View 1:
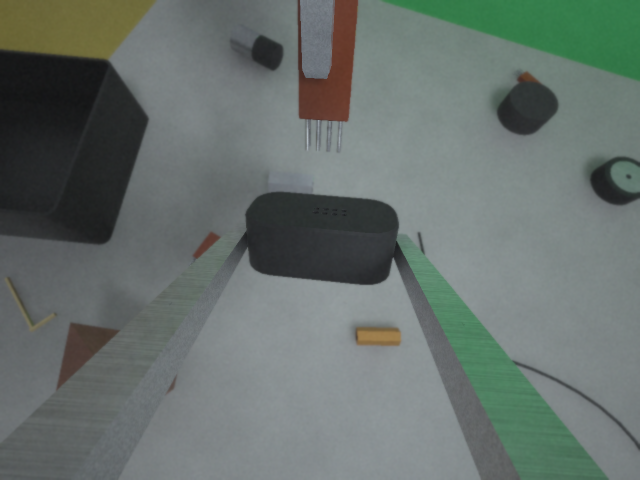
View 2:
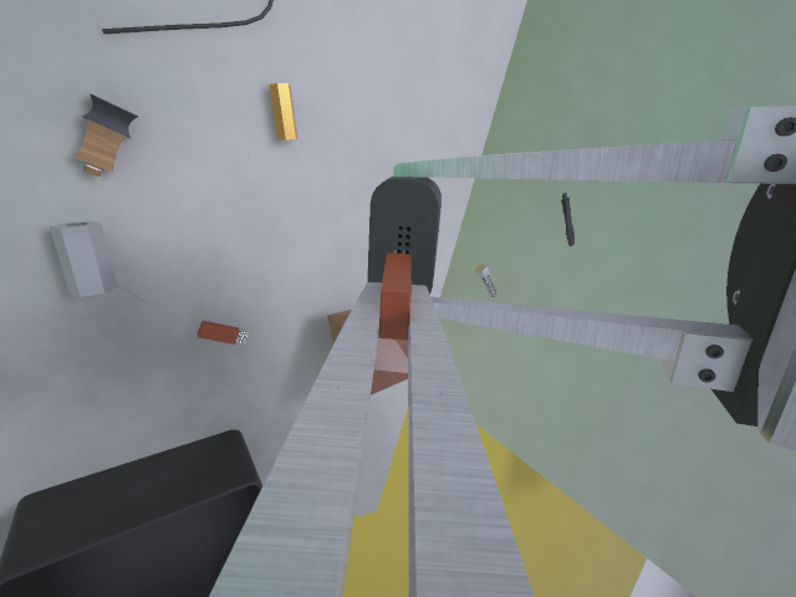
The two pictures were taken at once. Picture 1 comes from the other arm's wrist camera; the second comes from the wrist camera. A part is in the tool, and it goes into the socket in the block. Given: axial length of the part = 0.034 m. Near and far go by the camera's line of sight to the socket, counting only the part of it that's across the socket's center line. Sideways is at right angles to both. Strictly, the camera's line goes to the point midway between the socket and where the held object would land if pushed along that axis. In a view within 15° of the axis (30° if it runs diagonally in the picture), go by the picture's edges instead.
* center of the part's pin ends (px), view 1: (323,148)
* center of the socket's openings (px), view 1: (329,211)
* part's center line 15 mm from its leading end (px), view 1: (325,82)
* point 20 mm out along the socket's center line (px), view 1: (334,137)
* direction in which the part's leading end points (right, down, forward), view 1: [-0.02, 0.79, 0.61]
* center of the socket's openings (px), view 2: (403,240)
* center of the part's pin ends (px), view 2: (398,264)
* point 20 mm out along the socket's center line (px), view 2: (395,258)
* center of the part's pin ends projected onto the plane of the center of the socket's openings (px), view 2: (404,248)
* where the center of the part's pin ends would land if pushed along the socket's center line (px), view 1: (320,211)
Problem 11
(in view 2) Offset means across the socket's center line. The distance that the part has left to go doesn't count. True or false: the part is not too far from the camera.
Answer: False
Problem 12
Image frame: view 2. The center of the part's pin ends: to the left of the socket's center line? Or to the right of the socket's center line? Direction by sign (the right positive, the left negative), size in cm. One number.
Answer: 0.14
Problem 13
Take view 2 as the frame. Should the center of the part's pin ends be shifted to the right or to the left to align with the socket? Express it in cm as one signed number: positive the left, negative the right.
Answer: 0.14
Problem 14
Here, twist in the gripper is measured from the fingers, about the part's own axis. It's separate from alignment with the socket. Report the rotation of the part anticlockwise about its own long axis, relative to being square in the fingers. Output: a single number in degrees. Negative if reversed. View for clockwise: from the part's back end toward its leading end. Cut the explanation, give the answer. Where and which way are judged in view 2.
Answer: 0
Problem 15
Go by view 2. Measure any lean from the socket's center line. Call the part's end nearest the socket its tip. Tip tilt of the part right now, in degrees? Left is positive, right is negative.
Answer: +6°
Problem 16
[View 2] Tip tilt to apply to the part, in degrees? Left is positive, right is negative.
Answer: -6°
